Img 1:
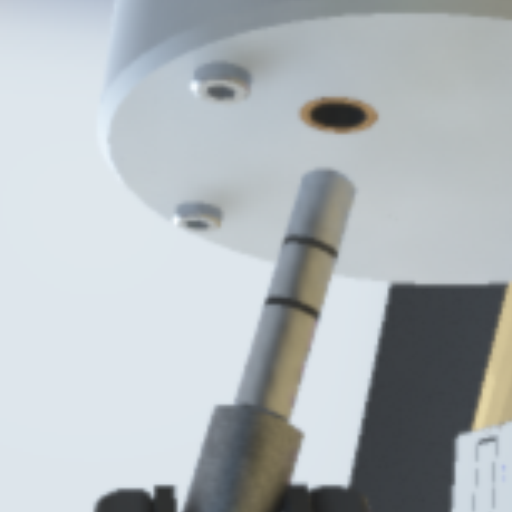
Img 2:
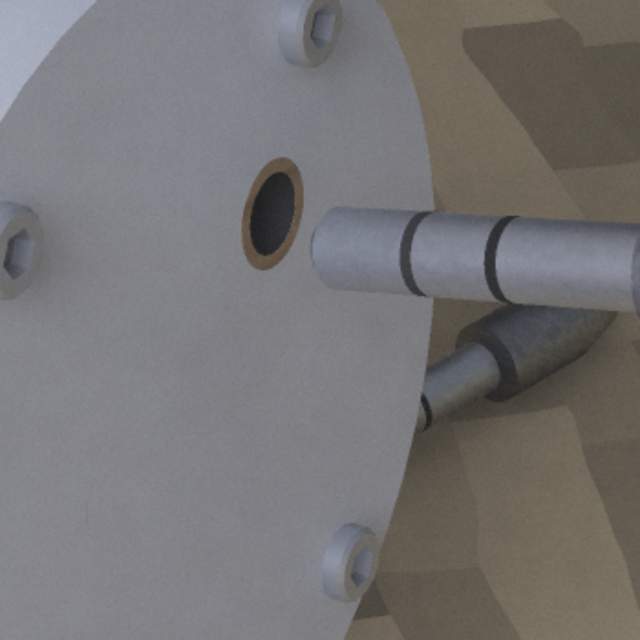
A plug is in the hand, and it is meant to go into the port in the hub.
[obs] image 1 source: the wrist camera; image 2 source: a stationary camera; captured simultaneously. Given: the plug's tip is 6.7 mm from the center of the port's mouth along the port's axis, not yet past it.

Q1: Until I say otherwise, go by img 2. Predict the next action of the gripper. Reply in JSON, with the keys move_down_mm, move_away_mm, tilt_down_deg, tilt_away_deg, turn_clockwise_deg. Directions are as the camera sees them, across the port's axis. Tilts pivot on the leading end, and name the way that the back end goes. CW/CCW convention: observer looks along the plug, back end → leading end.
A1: {"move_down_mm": -1.5, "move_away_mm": 2.2, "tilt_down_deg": 8, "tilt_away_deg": 8, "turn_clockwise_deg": 0}
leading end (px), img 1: (331, 177)
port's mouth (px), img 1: (338, 115)
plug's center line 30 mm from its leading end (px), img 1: (258, 422)
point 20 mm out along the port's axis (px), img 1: (326, 277)
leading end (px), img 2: (327, 247)
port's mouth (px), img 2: (272, 213)
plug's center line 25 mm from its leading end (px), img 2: (608, 265)
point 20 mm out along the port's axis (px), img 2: (498, 266)
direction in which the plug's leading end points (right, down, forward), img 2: [-0.79, -0.05, 0.61]
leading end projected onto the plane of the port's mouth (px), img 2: (254, 229)
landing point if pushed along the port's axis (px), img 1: (335, 125)
